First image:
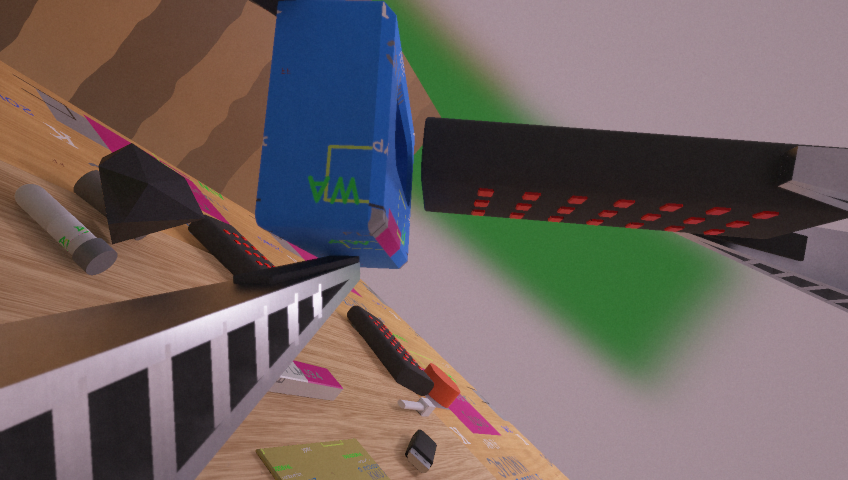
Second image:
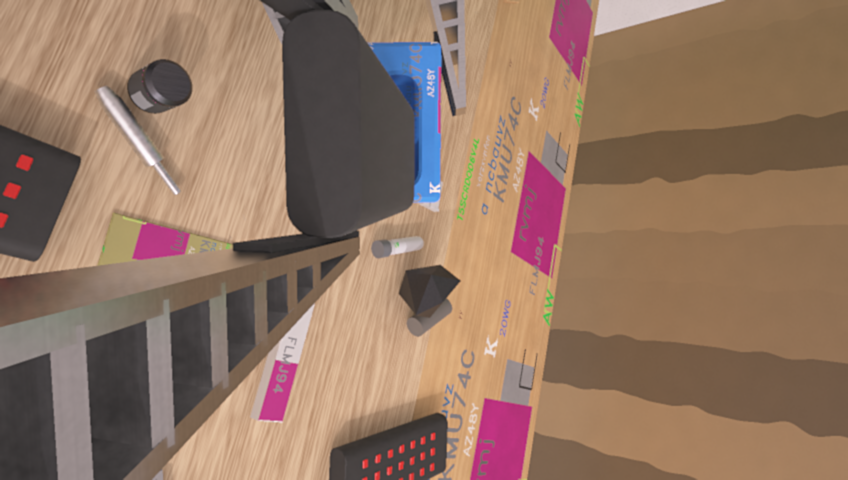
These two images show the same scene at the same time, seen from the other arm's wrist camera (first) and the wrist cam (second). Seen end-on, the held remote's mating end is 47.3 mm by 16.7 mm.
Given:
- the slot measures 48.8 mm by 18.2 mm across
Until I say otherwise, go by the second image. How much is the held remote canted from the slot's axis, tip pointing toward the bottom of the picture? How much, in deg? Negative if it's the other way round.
-0.7
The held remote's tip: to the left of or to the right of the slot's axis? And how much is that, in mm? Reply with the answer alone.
1 mm left
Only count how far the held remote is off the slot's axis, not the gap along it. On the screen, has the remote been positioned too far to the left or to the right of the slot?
It has been positioned too far to the left.
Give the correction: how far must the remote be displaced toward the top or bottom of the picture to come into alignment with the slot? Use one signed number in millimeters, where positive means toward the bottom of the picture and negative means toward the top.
-12 mm
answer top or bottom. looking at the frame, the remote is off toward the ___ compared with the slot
bottom
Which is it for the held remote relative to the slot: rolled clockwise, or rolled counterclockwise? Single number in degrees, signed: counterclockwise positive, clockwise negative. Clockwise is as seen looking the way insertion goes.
0.0
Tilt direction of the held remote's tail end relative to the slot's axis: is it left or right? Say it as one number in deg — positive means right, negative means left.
-2.3
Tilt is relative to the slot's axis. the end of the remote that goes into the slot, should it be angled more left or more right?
left
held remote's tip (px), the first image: [425, 169]
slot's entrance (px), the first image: [405, 152]
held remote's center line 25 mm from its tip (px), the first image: [511, 176]
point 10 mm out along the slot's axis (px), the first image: [442, 154]
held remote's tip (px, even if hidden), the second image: [395, 157]
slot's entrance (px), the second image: [398, 130]
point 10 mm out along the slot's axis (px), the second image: [395, 127]
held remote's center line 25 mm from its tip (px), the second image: [385, 153]
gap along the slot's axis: 5 mm
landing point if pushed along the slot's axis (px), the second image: [396, 158]
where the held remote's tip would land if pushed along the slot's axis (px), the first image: [408, 169]
